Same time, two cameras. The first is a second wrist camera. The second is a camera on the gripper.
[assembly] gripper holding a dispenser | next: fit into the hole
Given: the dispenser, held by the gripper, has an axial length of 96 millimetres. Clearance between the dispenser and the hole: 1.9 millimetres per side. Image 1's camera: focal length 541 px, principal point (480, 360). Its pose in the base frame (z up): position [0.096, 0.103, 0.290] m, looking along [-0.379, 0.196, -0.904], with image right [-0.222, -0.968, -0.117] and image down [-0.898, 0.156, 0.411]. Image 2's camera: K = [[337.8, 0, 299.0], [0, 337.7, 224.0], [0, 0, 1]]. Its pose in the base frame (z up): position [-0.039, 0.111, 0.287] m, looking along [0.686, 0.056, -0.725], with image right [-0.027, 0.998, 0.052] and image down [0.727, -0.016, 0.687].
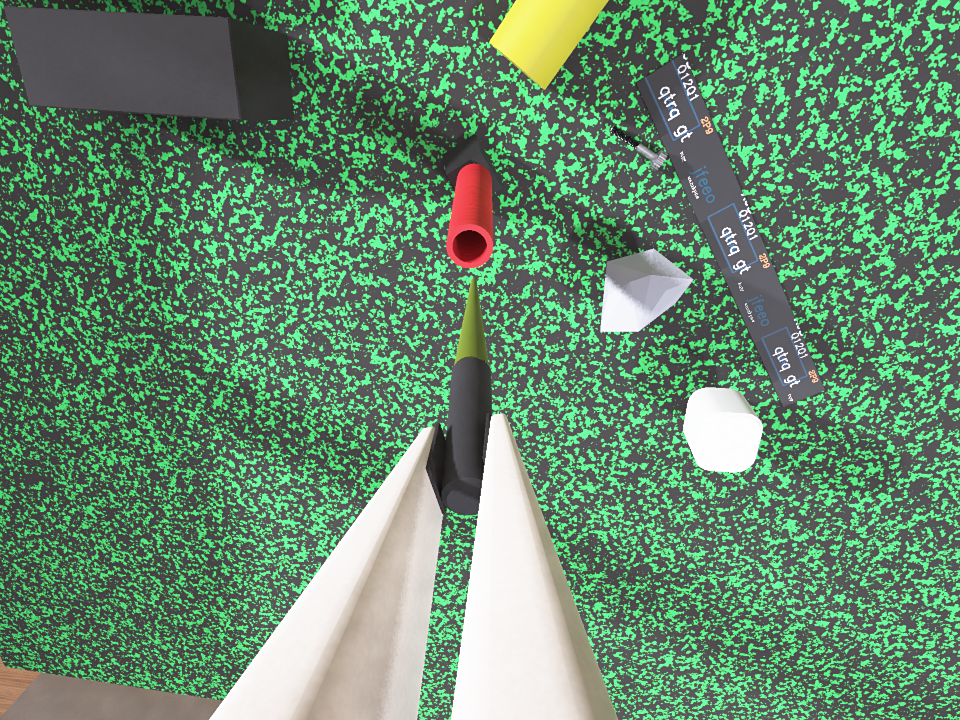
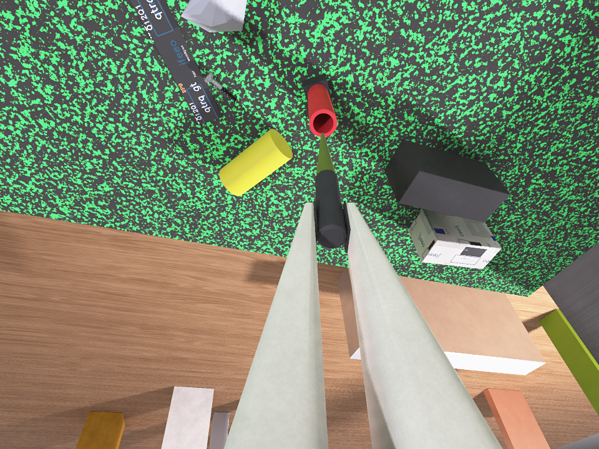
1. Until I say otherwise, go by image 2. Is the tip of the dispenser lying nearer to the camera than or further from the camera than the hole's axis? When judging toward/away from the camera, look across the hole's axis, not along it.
Nearer

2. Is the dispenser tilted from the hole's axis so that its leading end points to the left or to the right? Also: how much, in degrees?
Right, 1°

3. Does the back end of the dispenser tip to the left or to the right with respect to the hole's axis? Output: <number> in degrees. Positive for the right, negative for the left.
-1

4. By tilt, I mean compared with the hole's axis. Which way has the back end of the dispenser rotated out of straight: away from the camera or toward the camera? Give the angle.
Away from the camera, 2°

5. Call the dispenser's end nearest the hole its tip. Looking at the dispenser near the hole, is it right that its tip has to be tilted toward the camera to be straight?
No

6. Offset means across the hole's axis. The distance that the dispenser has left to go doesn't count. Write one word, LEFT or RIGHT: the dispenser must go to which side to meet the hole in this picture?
RIGHT

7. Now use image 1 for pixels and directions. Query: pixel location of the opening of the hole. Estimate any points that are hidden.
(469, 246)

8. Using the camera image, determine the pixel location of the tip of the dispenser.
(474, 280)

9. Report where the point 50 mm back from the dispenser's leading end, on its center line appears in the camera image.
(471, 362)

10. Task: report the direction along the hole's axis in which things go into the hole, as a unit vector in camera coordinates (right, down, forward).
[0.01, -0.56, 0.83]

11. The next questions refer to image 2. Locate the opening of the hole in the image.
(323, 123)

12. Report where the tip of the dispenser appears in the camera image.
(322, 134)

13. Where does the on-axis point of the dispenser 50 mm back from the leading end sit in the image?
(326, 174)

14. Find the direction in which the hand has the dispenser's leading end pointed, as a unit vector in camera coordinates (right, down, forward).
[0.03, -0.56, 0.83]

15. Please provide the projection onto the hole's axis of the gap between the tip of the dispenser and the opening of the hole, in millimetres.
25.8 mm

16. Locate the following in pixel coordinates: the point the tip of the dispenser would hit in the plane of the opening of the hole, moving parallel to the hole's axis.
(320, 121)

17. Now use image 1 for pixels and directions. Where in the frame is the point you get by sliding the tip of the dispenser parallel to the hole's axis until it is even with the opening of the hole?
(475, 249)
